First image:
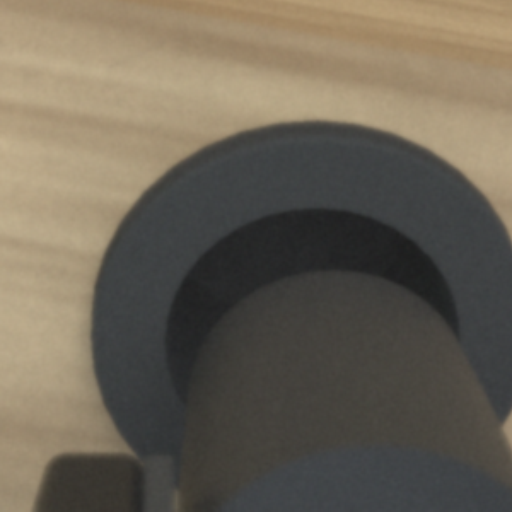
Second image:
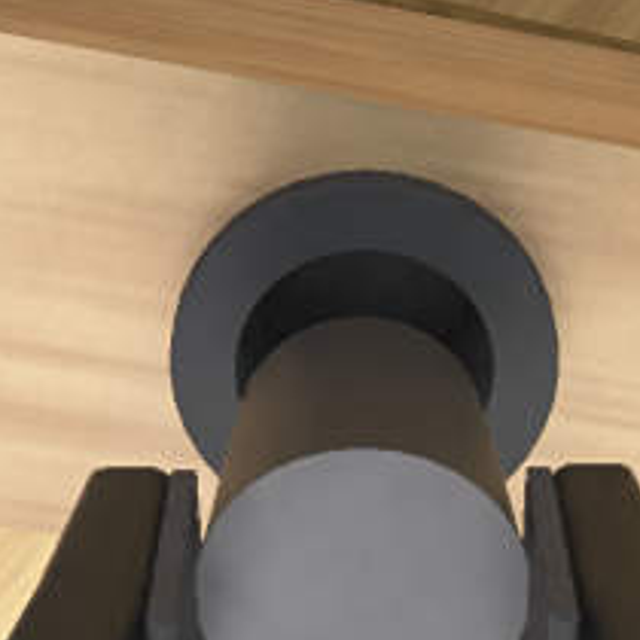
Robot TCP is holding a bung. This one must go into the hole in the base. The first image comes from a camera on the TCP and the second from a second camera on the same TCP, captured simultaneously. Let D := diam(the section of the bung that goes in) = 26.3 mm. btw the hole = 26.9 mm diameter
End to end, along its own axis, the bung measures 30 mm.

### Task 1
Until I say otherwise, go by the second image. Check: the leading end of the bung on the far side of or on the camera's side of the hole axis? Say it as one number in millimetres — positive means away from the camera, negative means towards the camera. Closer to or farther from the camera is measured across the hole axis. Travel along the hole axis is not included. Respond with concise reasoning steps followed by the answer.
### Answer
The second image: leading end at x=361, y=430, hole at x=364, y=372
The first image: leading end at x=328, y=397, hole at x=312, y=342
Let g be the gap along the axis, d the offset away from the second image's camera, and s the offset to the right in the second image
s ≈ -0.4 mm
In the second image it looks 5.6 mm out along the axis: 0.43 g + 0.9 d = 5.6
In the first image it looks 4.8 mm out along the axis: 0.49 g - 0.86 d - 0.16 s = 4.8
Solving: g = 11.2 mm, d = 0.9 mm
So: +0.9
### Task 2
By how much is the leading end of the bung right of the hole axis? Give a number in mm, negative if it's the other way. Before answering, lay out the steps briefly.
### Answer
Leading end at x=361, y=430, hole at x=364, y=372
Gap along the axis ≈ 11.1 mm
Pushed straight in, it lands at x=360, y=380
Its miss has a component of 4.2 px left
Scale that way ≈ 9.67 px/mm
Offset = 4.2 / 9.67 = 0.4 mm
So: -0.4
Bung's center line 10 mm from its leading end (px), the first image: x=341, y=461
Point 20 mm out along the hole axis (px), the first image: x=333, y=463
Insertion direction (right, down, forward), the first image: [0.01, -0.33, 0.94]
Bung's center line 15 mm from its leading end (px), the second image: x=361, y=507
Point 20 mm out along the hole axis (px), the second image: x=366, y=466
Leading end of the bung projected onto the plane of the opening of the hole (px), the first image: x=317, y=333
